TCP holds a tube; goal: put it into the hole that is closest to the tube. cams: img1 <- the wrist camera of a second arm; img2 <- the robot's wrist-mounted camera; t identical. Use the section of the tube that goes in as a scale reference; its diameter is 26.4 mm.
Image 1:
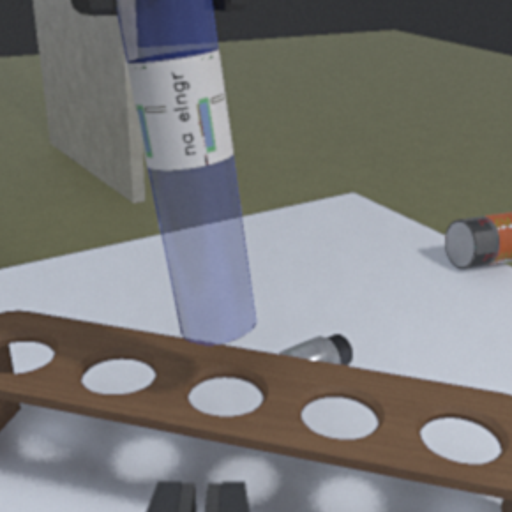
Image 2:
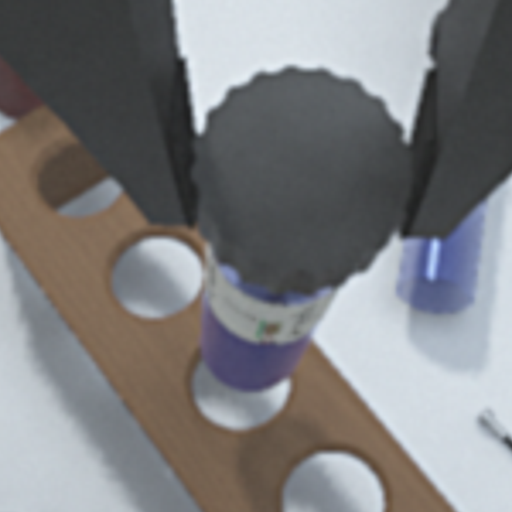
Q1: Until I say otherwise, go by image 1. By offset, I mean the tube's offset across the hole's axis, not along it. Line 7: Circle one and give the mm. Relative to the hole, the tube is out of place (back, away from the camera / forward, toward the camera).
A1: Forward, toward the camera, 2.1 mm
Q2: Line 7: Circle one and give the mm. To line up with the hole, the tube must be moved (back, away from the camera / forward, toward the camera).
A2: Back, away from the camera, 2.1 mm
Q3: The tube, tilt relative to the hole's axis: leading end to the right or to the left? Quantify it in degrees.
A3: Right, 9°
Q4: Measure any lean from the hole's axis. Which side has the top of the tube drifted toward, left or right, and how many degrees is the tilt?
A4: Left, 9°
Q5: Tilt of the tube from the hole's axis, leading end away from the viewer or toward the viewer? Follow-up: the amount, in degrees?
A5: Toward, 5°
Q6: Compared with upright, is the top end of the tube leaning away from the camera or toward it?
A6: away
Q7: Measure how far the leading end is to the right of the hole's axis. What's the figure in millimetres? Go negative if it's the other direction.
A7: -2.6
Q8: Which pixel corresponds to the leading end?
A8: (219, 328)
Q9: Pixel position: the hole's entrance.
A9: (225, 389)
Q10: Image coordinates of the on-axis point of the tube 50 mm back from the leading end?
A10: (194, 184)
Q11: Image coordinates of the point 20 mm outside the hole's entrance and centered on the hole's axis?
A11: (226, 342)
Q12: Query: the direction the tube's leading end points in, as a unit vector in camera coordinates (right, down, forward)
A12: [0.12, 0.88, 0.47]
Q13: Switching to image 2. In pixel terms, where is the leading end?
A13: (251, 342)
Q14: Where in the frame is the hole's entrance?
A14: (240, 379)
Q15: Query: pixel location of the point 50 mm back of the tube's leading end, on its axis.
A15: (266, 290)
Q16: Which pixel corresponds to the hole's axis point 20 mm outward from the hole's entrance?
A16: (238, 353)
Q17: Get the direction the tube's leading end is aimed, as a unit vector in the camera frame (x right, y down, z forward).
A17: [-0.09, 0.29, 0.95]
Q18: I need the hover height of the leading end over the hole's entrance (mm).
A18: 27.1 mm
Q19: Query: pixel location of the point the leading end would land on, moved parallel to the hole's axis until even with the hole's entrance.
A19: (252, 379)
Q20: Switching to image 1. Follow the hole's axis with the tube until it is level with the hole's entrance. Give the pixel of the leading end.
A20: (218, 392)
